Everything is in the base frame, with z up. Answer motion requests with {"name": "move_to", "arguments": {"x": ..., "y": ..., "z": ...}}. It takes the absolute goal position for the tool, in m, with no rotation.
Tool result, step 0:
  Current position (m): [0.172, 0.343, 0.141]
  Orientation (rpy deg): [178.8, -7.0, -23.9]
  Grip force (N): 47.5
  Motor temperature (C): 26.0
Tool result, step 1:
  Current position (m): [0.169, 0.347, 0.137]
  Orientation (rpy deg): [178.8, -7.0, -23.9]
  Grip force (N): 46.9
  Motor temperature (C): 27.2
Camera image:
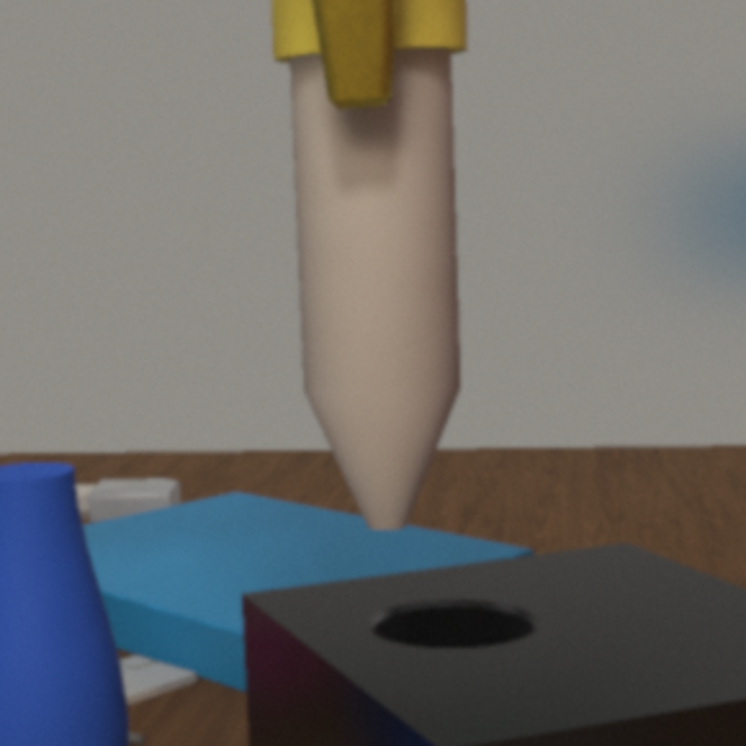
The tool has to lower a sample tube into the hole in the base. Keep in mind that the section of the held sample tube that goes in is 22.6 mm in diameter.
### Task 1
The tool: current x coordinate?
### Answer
0.169 m
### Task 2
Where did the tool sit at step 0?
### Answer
[0.172, 0.343, 0.141]
